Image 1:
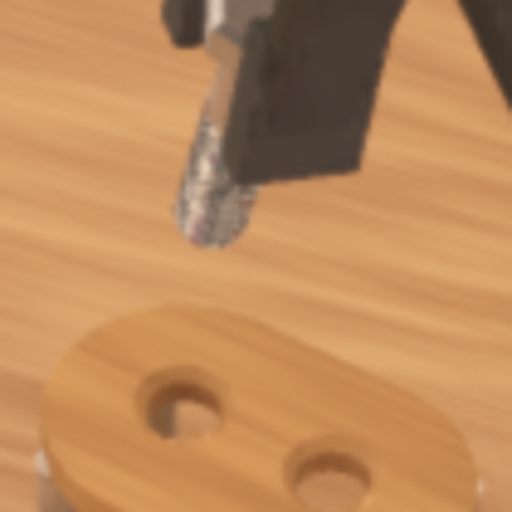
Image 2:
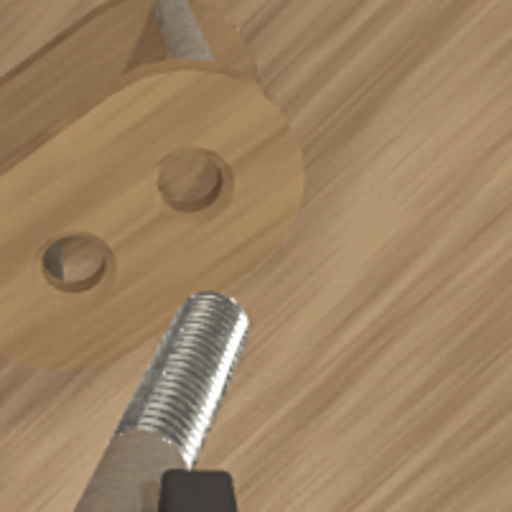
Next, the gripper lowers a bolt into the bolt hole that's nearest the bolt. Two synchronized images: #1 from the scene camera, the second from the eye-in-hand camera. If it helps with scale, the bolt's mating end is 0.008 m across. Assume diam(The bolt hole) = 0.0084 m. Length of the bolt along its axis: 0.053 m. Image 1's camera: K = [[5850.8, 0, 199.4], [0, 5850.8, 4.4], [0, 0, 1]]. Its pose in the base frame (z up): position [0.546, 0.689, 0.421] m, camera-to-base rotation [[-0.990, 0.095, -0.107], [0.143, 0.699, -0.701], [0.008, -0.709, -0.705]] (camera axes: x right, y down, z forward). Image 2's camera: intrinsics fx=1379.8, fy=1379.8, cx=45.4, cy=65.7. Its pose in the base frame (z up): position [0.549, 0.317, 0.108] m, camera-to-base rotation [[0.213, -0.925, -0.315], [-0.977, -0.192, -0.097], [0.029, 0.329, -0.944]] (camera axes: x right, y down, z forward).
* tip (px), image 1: (210, 215)
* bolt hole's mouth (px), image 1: (184, 403)
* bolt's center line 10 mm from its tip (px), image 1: (222, 176)
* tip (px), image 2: (213, 322)
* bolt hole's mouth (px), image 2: (191, 186)
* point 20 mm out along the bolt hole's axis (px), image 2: (214, 260)
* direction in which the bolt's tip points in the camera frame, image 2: [0.33, -0.30, 0.90]
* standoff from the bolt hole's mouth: 0.030 m
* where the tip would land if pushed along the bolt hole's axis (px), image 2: (179, 203)
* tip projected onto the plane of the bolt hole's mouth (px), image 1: (208, 407)
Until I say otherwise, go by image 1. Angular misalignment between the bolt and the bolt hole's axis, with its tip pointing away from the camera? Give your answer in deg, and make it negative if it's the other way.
19.6
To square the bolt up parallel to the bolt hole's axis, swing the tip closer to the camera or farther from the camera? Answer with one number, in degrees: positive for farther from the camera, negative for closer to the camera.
-19.6
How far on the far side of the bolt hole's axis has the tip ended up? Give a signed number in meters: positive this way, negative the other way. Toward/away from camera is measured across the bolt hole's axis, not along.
-0.001
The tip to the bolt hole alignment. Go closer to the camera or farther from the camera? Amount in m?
farther, 0.001 m
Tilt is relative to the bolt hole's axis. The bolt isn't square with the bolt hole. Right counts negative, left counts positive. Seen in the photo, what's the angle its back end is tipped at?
-6.8°
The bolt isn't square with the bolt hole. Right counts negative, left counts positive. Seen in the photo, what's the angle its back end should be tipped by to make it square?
6.8°
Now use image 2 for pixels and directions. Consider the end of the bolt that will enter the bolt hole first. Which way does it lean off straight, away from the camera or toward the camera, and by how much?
Away from the camera, 6.9°
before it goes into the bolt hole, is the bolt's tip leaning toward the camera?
no
